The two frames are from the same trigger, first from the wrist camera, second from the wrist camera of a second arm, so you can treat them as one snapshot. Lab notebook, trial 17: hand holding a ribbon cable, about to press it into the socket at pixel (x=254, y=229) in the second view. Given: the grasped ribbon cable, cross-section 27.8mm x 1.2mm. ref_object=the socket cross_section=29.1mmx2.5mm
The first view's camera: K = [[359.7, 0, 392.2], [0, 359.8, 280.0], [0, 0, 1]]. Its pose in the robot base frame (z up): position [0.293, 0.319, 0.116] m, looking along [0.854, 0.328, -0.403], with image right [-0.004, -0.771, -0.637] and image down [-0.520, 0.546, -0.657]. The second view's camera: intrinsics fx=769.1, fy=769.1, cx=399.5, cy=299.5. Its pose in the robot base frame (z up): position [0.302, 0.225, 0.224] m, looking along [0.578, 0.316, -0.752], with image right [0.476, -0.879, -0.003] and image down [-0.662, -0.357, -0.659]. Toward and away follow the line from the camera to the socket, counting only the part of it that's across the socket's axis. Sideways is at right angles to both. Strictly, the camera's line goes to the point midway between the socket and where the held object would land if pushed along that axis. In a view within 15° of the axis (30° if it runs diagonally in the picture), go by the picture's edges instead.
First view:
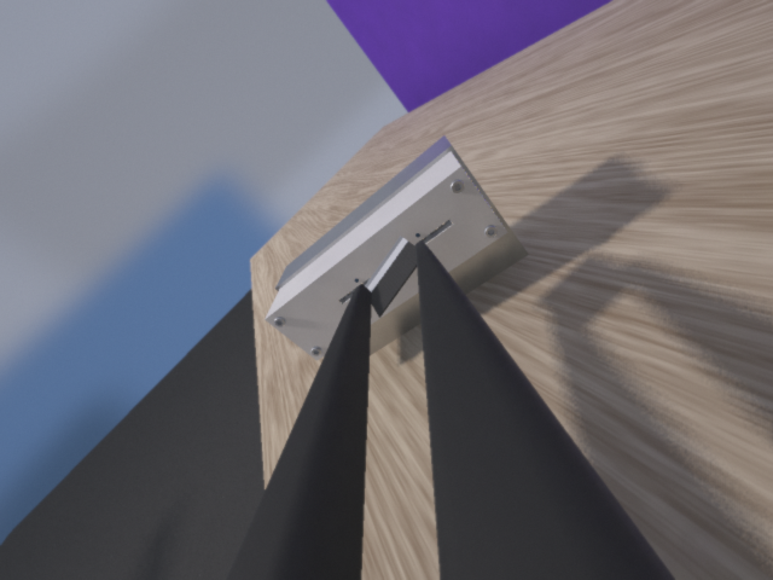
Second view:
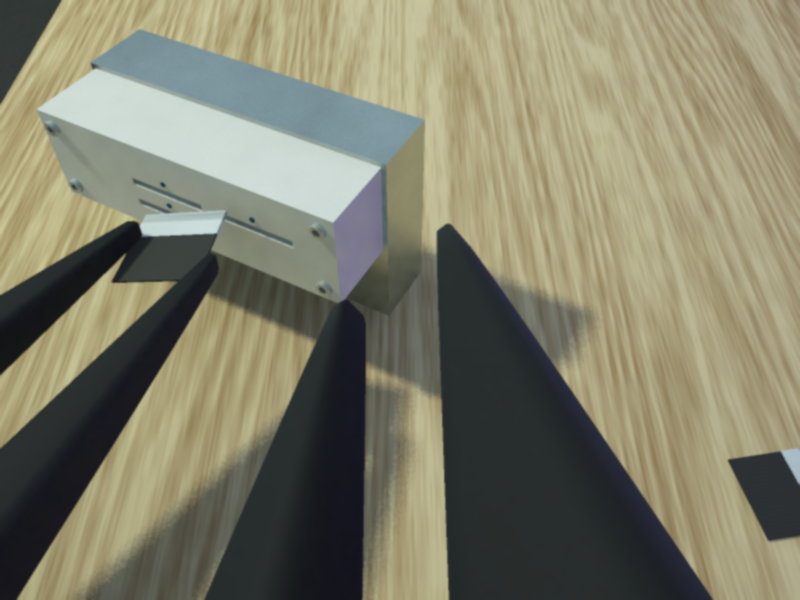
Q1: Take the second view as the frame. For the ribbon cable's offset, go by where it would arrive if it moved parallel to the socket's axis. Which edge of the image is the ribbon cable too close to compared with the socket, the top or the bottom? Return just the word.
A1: top

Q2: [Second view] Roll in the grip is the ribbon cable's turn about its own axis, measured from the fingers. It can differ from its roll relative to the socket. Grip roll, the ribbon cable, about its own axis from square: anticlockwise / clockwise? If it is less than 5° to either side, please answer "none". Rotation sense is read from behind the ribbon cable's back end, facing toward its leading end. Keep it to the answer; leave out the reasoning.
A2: Anticlockwise

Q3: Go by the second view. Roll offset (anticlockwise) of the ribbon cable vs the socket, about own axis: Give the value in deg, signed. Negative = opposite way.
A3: 12

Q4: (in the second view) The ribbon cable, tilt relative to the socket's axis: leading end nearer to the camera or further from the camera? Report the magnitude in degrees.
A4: Further, 12°

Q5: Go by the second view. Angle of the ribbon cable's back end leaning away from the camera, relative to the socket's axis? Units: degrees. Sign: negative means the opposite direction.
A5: -12

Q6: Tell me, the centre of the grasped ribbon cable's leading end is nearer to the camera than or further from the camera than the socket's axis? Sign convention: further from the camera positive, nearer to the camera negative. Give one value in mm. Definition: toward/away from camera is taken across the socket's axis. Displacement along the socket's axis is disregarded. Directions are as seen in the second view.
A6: 5

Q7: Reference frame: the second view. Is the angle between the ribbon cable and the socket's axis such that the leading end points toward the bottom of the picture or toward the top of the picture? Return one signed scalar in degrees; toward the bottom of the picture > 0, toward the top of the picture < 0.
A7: -16
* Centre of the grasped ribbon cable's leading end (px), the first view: [382, 263]
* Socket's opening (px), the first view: [423, 242]
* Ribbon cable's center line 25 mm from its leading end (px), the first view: [399, 282]
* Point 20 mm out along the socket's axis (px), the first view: [427, 263]
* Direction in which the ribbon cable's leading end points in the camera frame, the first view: [-0.28, -0.32, 0.91]
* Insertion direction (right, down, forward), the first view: [0.00, -0.52, 0.85]
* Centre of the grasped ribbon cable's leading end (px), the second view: [186, 213]
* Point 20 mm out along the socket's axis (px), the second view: [215, 269]
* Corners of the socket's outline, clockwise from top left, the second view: [217, 212], [291, 242], [292, 247], [218, 217]
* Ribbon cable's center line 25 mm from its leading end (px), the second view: [157, 272]
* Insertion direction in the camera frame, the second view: [0.48, -0.66, 0.58]
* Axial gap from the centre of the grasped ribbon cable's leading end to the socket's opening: 10 mm
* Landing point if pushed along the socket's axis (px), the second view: [206, 194]
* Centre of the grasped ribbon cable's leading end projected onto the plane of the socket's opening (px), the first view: [382, 252]
